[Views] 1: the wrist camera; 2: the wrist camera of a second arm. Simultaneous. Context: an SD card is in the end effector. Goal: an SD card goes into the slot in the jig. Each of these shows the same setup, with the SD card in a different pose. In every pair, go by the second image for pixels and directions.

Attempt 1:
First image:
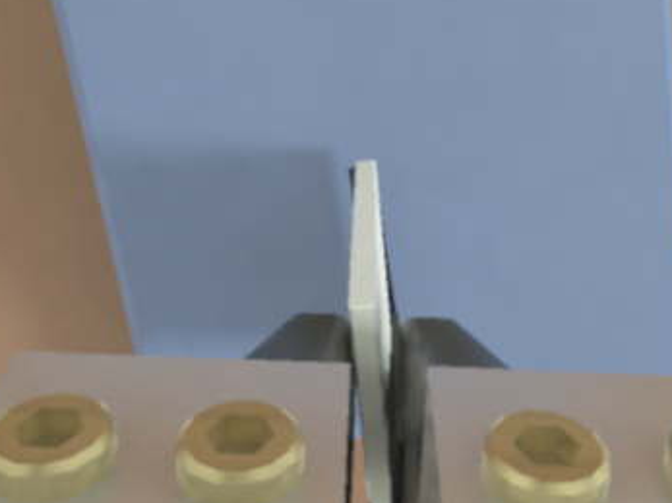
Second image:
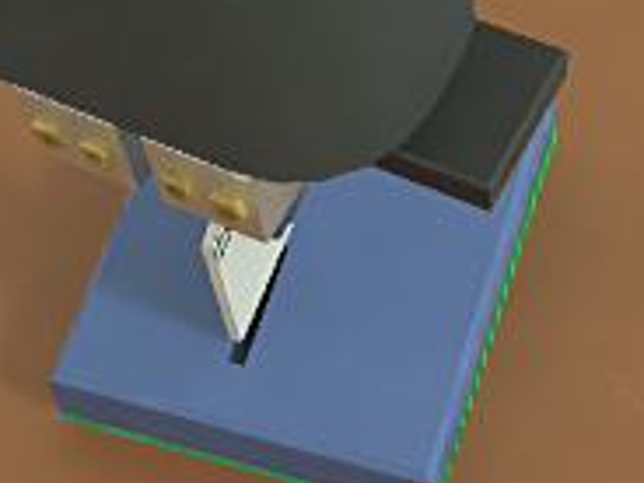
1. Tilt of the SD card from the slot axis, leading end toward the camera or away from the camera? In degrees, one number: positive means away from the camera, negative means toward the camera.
0.4
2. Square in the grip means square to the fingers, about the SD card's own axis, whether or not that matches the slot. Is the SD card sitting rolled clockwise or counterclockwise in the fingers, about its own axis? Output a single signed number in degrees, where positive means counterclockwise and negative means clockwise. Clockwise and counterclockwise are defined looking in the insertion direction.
7.3
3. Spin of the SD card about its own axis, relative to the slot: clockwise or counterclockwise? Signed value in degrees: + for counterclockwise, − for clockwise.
-3.4
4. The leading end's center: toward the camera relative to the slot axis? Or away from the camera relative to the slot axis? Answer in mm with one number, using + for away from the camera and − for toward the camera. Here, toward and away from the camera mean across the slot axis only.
2.2
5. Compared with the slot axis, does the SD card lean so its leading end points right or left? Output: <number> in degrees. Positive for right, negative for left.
4.2
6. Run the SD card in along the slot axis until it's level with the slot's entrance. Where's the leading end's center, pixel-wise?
[262, 291]
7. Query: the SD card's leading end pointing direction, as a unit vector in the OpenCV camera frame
[0.13, 0.41, 0.90]
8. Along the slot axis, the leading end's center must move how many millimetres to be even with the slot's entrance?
3.3 mm

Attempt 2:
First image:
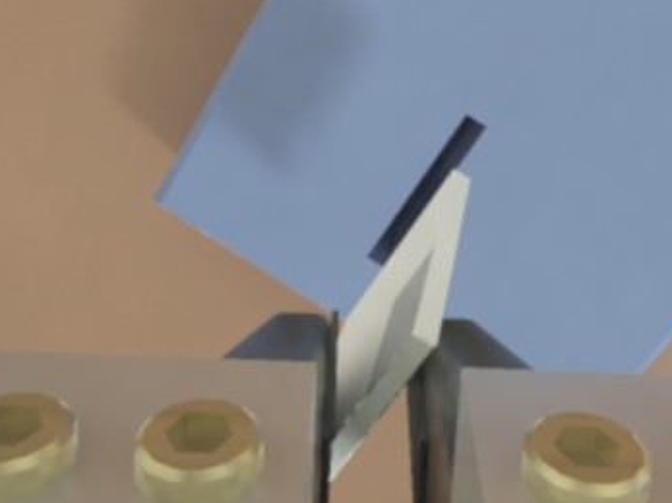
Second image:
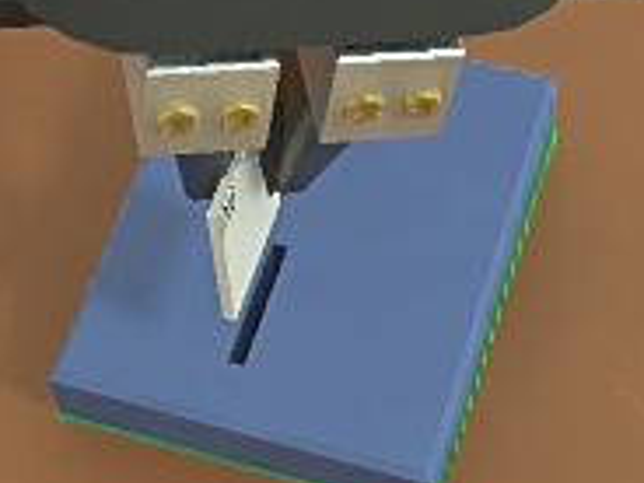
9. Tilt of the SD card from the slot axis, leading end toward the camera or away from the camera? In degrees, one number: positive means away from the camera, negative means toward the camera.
0.0
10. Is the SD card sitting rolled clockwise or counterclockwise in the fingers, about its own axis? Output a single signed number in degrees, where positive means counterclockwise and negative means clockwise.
-28.3
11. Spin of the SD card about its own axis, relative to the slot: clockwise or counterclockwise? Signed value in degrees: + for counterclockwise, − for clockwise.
0.0
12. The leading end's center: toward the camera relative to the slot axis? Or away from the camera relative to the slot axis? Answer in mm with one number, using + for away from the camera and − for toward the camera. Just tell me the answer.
-0.3
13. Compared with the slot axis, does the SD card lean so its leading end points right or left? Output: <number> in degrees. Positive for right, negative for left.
0.0
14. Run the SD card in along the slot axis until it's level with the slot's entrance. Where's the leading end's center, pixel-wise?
[257, 304]
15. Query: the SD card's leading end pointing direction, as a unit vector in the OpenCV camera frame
[0.05, 0.43, 0.90]
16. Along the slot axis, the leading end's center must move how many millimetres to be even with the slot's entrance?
15.2 mm

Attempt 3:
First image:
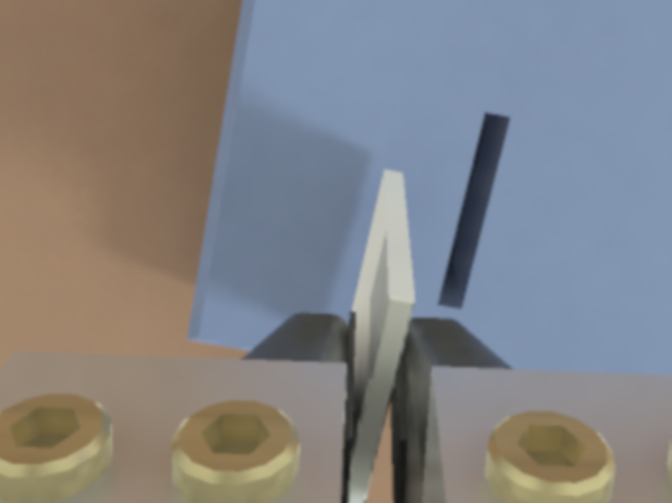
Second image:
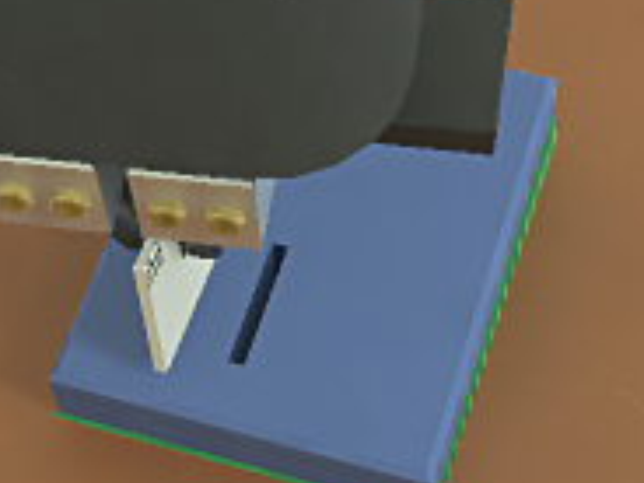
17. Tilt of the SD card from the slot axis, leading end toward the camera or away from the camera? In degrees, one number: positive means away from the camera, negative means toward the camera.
-2.5
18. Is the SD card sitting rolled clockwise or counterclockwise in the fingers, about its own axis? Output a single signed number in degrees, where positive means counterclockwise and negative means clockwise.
-9.6
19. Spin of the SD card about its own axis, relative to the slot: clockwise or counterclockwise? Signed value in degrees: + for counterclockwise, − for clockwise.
-0.7
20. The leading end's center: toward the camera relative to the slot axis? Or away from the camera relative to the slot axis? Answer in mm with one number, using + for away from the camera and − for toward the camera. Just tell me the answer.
-1.9
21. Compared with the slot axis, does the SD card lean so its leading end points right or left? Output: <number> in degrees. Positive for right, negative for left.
-0.7
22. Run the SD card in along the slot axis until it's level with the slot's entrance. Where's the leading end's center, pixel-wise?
[187, 324]
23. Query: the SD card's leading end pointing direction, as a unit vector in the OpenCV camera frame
[0.05, 0.47, 0.88]
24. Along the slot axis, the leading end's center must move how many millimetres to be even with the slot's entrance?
3.4 mm

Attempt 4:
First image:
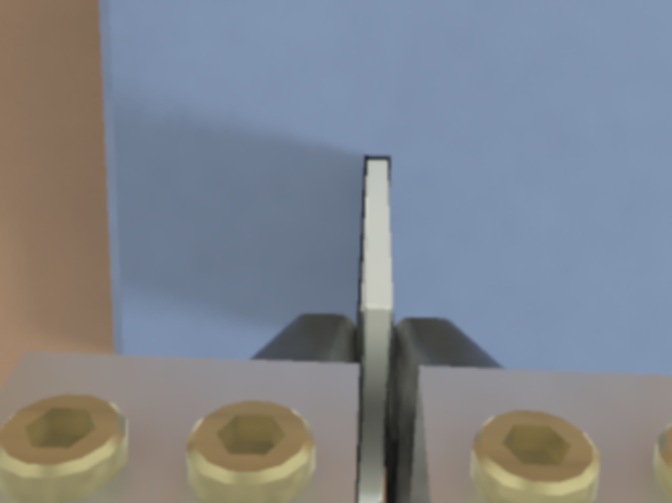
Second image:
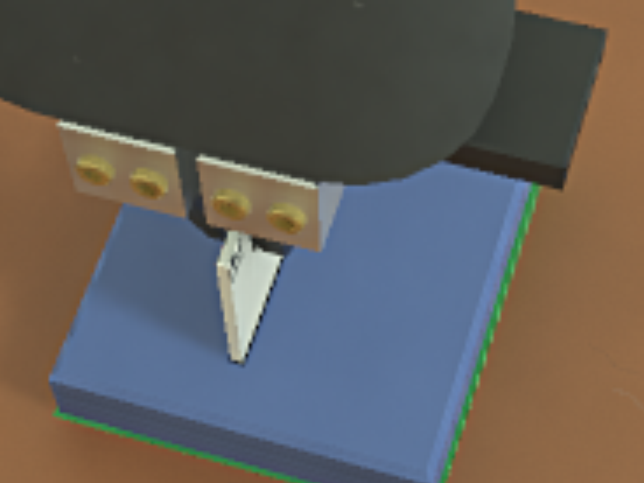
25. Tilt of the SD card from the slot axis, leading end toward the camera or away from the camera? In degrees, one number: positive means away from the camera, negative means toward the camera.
0.0
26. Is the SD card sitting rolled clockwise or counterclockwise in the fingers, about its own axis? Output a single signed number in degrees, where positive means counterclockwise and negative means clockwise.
0.0
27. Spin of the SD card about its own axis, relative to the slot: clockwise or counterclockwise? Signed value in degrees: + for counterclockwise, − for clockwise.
0.0
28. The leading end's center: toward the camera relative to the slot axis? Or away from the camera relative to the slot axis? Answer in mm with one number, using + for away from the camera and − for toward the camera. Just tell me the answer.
0.0
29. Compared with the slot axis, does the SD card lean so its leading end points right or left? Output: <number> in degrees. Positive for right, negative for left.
0.0
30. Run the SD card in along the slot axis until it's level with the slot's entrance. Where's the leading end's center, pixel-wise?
[258, 303]
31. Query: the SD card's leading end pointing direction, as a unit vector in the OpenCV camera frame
[0.05, 0.43, 0.90]
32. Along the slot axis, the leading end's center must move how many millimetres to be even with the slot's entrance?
0.2 mm

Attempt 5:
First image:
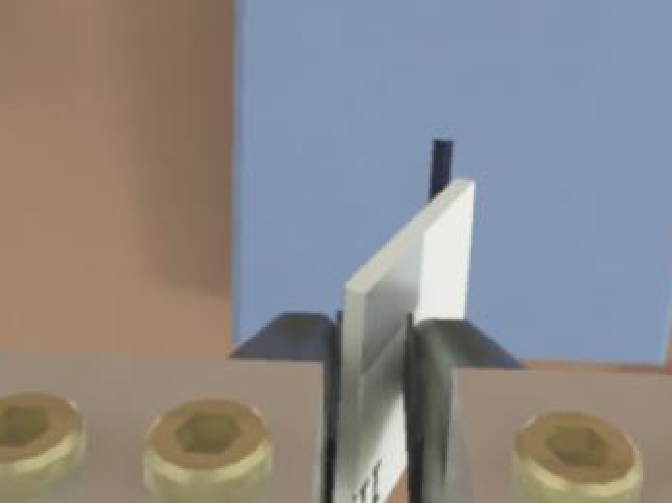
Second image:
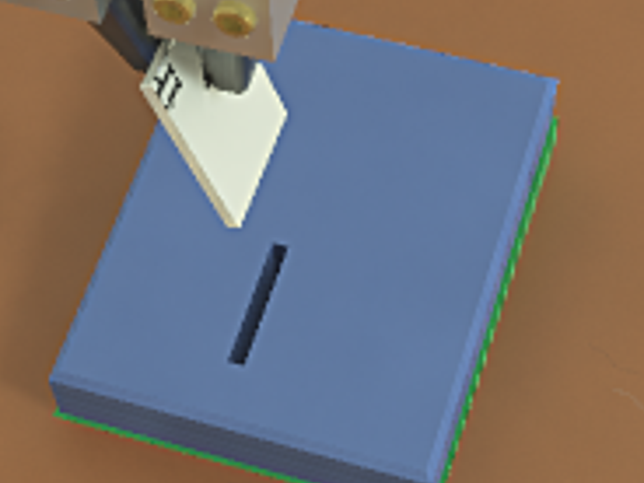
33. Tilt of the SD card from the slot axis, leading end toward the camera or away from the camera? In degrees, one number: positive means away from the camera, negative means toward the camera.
-12.7
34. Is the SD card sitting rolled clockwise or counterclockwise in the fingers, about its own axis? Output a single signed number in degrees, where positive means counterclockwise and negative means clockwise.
-0.8
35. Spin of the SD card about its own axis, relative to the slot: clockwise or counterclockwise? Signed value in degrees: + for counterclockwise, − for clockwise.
0.6
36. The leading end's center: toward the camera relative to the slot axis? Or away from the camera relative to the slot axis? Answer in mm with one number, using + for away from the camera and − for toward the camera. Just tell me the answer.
6.2
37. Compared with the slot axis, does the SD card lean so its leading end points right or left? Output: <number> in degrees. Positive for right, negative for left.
18.1
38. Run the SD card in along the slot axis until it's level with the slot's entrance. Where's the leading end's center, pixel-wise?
[269, 271]
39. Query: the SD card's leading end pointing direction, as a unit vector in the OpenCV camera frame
[0.38, 0.55, 0.74]
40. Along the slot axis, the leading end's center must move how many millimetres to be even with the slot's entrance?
31.5 mm
